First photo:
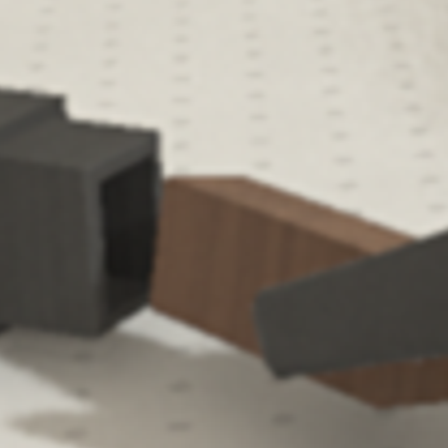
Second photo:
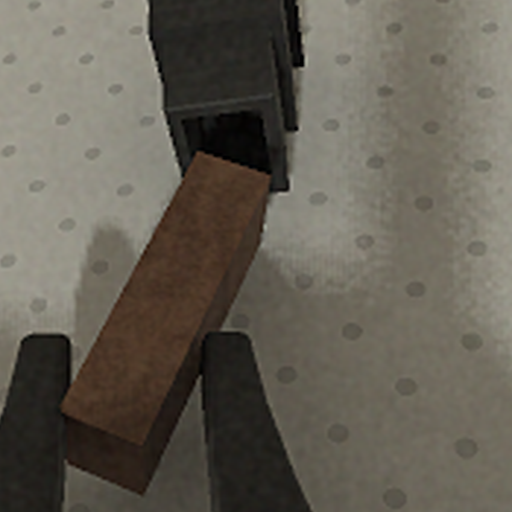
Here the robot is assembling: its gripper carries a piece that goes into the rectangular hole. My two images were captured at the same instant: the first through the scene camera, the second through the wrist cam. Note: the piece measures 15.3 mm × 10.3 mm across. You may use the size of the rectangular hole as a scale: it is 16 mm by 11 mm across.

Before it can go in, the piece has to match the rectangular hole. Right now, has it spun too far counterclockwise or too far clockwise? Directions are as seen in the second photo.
clockwise

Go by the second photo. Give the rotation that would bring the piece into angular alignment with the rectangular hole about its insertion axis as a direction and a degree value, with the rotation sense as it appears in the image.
anticlockwise 12 deg

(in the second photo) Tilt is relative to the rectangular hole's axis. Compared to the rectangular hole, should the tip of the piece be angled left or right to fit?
Left.

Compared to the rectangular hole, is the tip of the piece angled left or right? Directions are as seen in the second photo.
Right.

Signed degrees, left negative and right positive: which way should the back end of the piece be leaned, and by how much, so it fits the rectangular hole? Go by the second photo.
+23°

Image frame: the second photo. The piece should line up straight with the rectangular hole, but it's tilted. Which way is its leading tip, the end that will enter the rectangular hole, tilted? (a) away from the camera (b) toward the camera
b

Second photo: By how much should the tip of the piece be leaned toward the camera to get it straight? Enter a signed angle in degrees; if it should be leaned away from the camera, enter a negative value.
-2°
